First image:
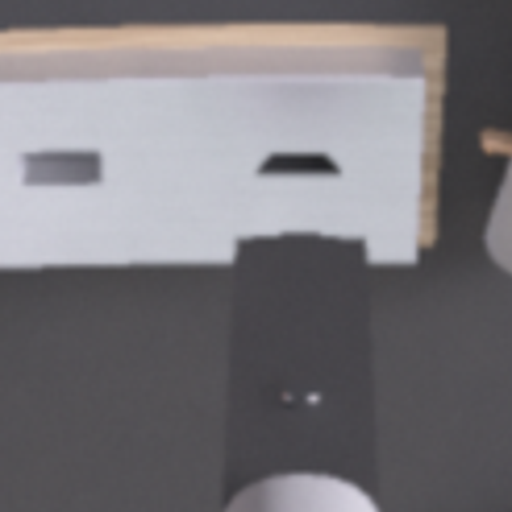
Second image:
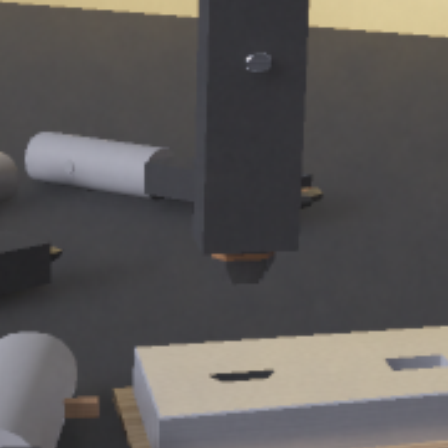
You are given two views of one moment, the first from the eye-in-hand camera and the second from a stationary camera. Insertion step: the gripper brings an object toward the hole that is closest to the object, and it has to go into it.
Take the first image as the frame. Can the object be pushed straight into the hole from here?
Yes. It's lined up and straight, so push it straight in.
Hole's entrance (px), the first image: (298, 164)
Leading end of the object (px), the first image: (300, 236)
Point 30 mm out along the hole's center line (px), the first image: (298, 326)
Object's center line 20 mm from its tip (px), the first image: (300, 353)
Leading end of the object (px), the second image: (244, 282)
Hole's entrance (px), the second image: (243, 376)
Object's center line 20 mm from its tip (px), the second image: (248, 142)
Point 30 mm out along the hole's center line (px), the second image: (249, 172)
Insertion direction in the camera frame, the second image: [-0.08, 0.96, 0.26]
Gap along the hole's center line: 14 mm
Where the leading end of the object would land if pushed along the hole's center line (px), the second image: (241, 375)
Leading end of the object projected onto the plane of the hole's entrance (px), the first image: (300, 165)
